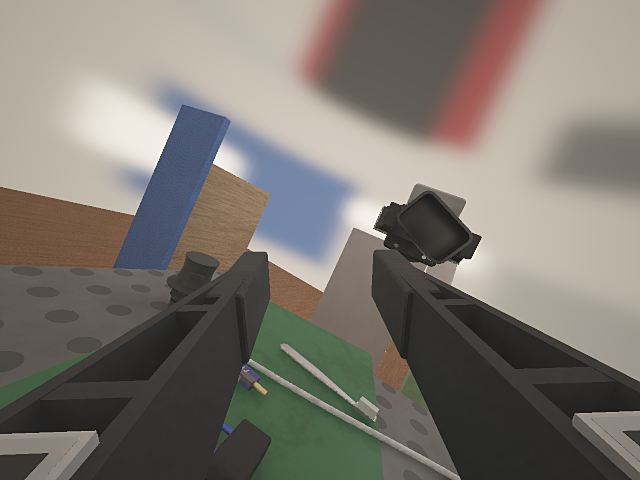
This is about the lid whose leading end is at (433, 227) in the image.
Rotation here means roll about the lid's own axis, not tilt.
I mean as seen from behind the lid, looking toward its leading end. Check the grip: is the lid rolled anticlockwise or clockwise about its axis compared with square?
Anticlockwise
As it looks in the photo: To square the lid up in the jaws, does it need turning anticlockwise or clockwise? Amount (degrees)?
26.6° anticlockwise
